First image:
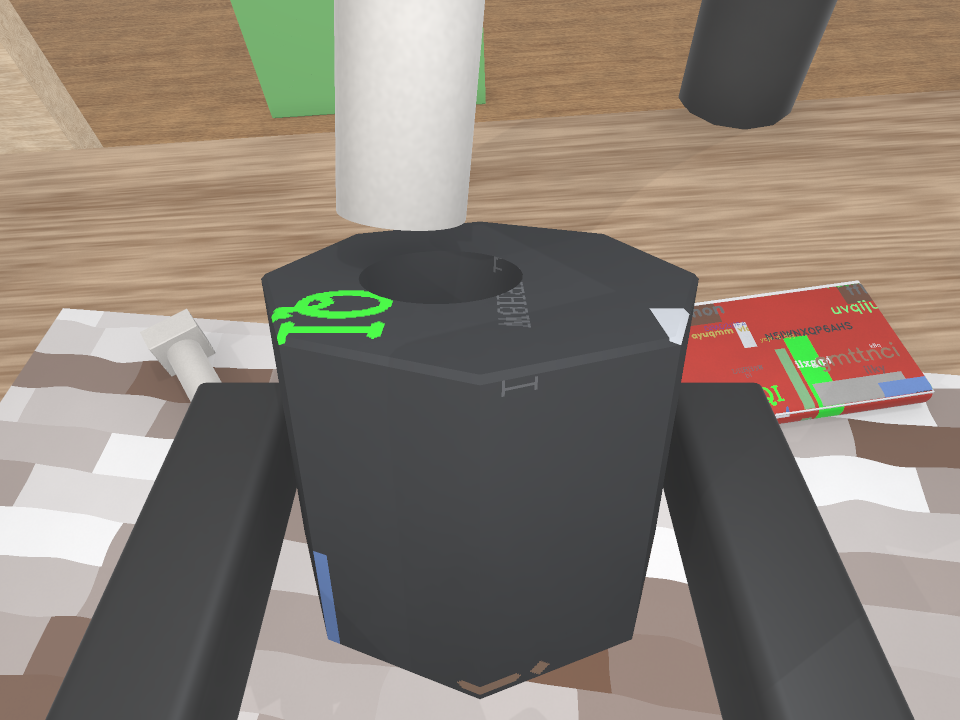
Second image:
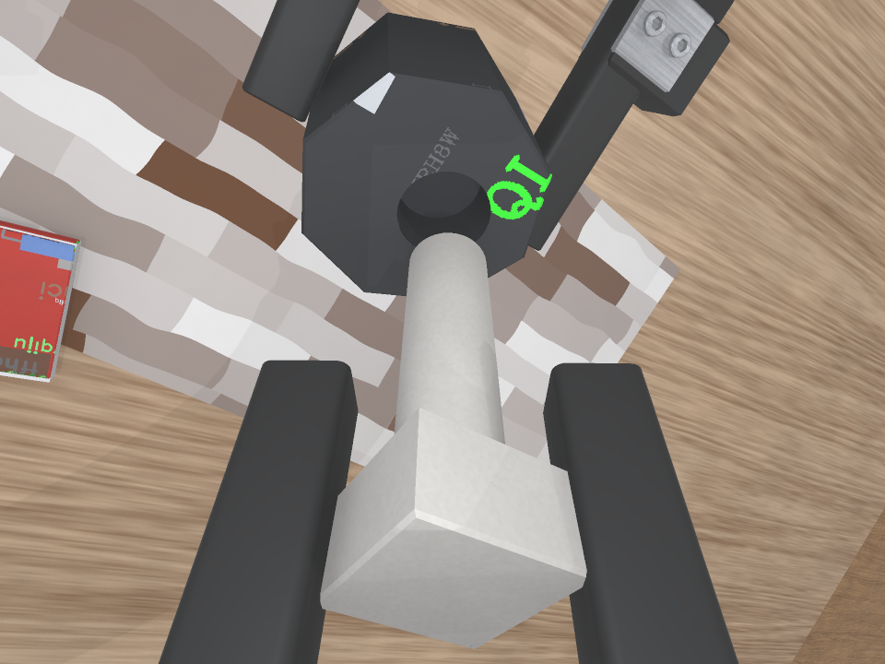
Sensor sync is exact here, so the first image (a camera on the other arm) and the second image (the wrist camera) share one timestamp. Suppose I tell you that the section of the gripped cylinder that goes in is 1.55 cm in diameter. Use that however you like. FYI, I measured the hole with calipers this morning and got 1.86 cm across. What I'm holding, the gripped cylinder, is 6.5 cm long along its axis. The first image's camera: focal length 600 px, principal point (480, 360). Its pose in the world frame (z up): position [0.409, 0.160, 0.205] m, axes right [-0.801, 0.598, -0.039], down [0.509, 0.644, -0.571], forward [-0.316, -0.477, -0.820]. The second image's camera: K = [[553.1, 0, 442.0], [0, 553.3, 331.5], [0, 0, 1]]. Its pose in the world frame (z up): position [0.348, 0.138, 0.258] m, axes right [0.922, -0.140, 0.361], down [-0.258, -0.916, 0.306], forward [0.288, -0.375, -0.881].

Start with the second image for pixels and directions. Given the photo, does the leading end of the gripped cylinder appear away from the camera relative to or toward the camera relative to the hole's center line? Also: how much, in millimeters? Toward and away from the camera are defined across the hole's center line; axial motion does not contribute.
away, 8.6 mm
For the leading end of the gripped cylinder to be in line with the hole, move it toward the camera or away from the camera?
toward
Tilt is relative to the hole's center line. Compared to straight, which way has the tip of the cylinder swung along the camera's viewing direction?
Away from the camera
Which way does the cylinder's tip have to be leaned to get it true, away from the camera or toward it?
Toward
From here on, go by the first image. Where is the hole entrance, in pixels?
(441, 274)
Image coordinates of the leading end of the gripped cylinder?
(401, 213)
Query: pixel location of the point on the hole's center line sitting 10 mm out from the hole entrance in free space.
(438, 184)
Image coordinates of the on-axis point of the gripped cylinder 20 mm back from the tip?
(409, 24)
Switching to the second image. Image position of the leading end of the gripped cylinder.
(447, 266)
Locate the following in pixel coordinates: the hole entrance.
(444, 215)
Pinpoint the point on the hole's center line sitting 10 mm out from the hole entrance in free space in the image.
(448, 243)
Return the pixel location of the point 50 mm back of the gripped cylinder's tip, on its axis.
(449, 477)
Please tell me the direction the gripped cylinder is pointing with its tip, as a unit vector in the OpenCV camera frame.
[0.00, -0.64, 0.76]
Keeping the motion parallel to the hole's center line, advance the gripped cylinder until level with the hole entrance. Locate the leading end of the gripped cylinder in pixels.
(445, 251)
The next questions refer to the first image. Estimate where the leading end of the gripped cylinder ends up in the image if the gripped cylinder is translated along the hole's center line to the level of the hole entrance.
(404, 255)
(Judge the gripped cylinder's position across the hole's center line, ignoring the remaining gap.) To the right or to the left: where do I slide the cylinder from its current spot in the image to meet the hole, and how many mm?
To the right, 4.3 mm
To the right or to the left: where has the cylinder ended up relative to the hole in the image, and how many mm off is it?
To the left, 4.3 mm
